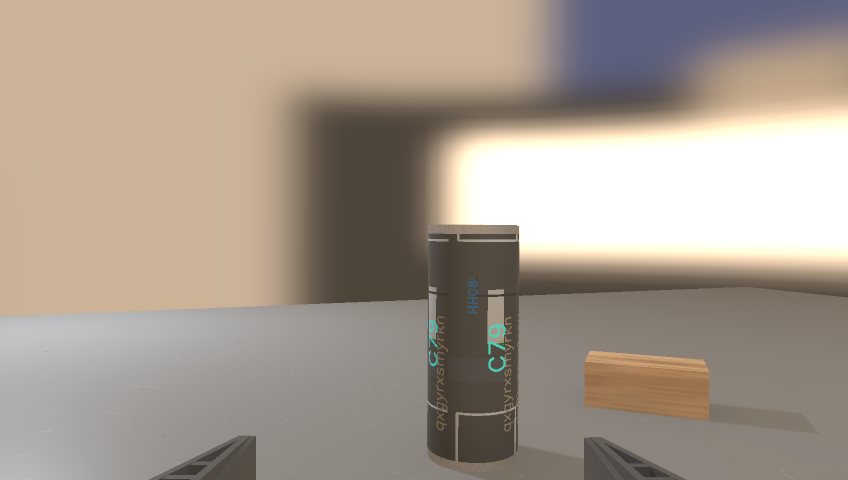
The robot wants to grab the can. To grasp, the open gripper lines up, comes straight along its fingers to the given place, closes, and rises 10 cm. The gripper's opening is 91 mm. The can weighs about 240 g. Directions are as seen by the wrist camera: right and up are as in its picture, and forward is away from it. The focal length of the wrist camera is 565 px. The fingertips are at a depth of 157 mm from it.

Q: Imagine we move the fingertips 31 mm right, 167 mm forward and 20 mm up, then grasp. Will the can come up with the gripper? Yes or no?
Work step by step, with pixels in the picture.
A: Open fingertips: [397, 311] and [556, 312]
Their height above the table: 84 mm
Way in: clear.
The fingers overlap it by 20 mm from their tips.
Width at the pads: 50 mm
Once gripped, the pads press on it about 20° from head-on.
Weight: about 240 g
Center of mass: [472, 339]
The pads can hold that.
Answer: Yes
